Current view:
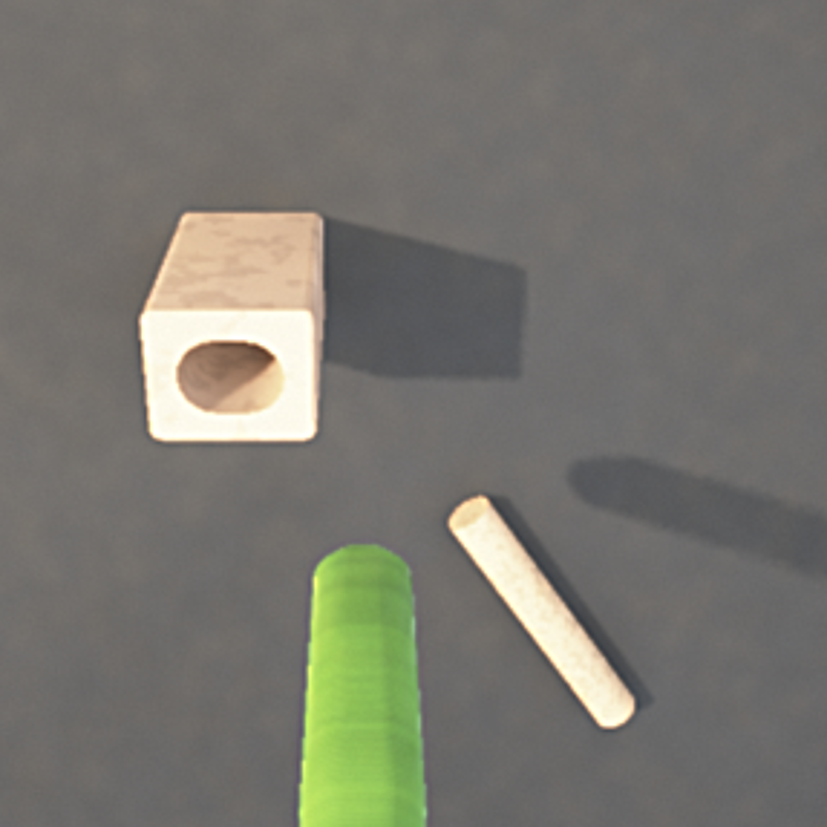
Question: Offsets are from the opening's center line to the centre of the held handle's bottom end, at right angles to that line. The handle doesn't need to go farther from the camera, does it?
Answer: No, it doesn't.

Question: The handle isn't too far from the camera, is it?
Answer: Yes, it is.

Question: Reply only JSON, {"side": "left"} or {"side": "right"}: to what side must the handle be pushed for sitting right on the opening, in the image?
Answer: {"side": "left"}

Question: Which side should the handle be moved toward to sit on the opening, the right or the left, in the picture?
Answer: left

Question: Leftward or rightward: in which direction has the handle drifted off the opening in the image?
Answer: Rightward
